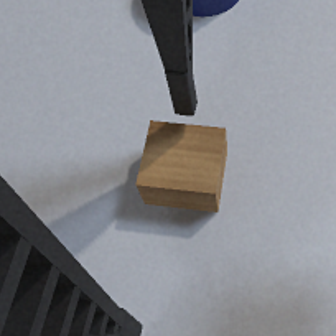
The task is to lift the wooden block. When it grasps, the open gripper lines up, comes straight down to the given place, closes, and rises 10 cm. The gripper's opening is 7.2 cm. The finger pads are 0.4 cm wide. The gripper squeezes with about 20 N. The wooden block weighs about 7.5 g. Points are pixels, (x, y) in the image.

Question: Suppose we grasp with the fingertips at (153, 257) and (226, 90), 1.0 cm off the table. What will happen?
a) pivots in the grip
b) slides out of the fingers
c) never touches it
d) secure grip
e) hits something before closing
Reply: d
